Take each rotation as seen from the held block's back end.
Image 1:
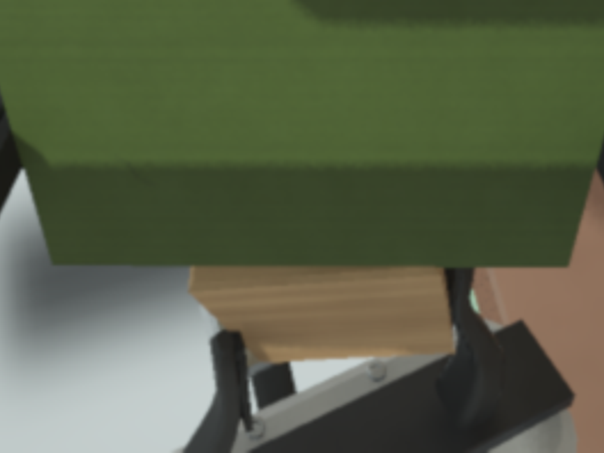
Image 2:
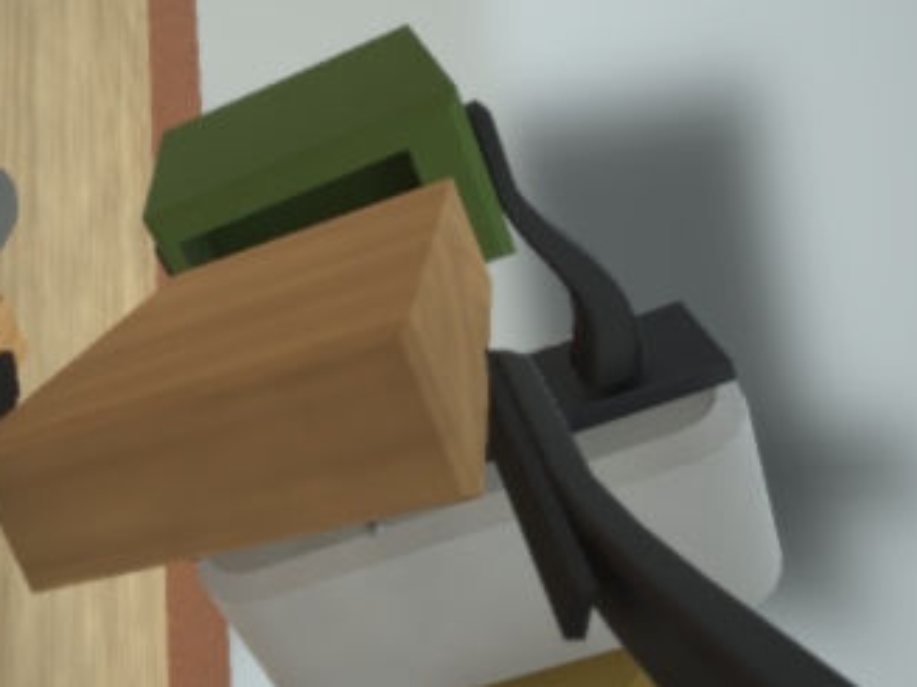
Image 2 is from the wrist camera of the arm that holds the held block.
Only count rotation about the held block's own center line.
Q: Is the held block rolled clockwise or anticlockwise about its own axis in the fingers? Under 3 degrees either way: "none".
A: Anticlockwise

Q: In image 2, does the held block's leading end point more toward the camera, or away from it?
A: Away
